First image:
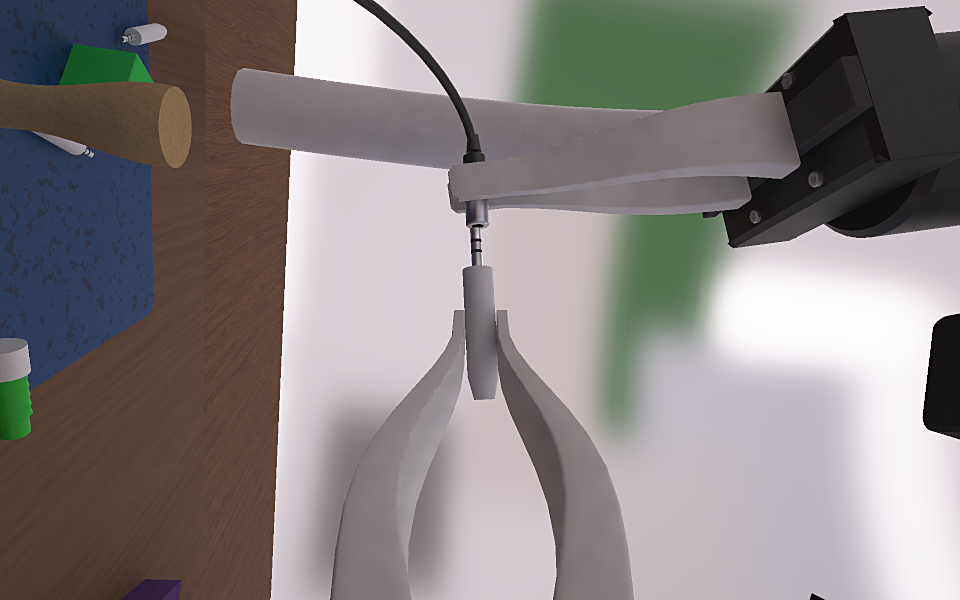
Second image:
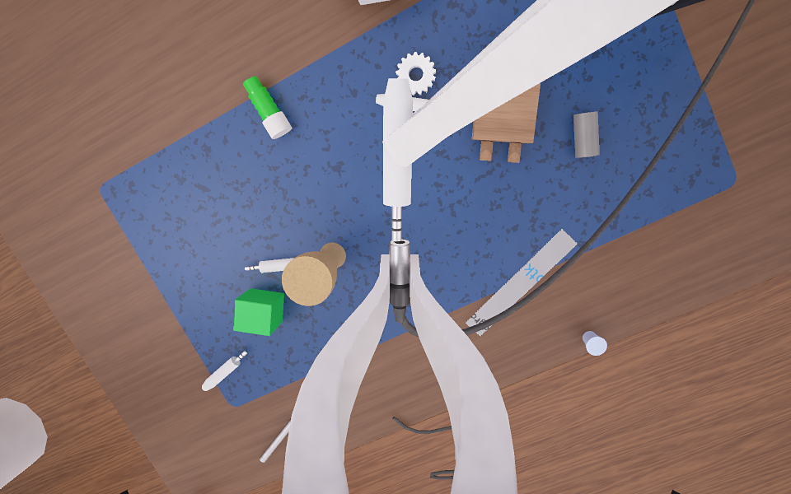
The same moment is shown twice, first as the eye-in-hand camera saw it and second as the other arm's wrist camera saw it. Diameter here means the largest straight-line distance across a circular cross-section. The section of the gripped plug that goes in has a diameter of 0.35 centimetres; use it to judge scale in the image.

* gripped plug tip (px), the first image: [475, 227]
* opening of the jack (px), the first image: [477, 225]
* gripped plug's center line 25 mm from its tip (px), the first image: [479, 303]
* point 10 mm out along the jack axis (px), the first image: [479, 255]
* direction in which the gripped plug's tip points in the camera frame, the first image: [-0.05, -0.98, 0.20]
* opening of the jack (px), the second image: [399, 242]
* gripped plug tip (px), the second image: [396, 241]
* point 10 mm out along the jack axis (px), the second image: [399, 215]
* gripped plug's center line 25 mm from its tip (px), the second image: [397, 171]
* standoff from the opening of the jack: 0.2 mm
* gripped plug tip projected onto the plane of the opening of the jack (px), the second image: [396, 241]
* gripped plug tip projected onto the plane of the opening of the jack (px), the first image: [475, 227]
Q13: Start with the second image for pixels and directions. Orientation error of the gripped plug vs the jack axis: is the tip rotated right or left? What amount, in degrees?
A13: 1 degree left
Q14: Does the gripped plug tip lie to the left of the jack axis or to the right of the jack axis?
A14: left
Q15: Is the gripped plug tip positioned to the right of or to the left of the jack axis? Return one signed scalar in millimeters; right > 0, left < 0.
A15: -1.2
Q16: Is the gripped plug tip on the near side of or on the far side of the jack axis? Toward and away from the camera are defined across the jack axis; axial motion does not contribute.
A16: far side
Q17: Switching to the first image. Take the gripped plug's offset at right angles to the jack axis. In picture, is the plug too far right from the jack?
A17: No
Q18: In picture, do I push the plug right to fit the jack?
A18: Yes
